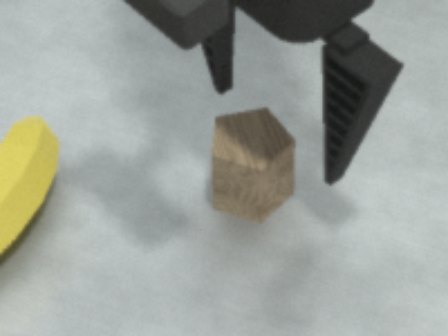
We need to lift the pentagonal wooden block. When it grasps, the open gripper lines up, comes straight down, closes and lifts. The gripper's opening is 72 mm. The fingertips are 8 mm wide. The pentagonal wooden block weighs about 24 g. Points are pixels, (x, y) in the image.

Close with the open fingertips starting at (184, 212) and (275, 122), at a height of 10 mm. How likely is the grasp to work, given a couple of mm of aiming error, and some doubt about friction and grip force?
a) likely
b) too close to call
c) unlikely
b
